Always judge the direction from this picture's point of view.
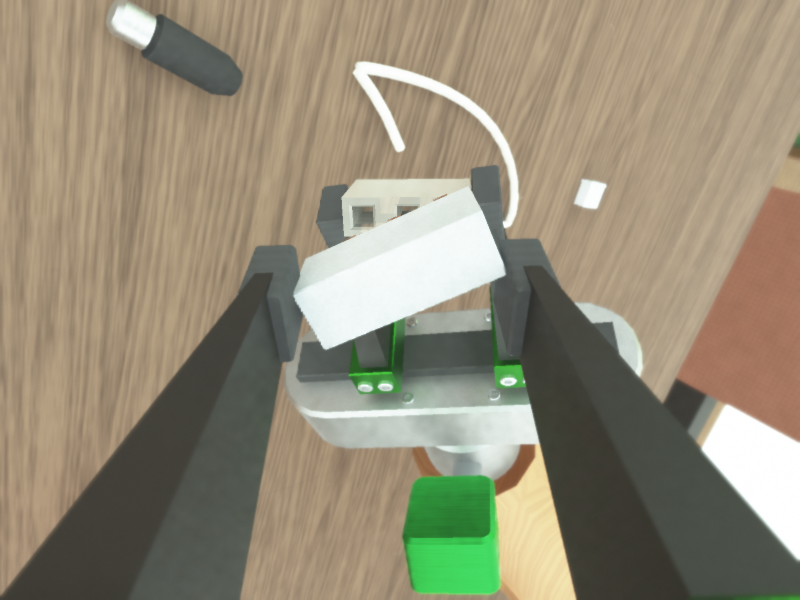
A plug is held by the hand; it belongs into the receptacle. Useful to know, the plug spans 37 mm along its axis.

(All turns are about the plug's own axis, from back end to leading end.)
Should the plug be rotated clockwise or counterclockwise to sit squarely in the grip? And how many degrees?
clockwise, 23°
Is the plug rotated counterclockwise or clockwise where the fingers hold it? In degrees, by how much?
counterclockwise, 23°
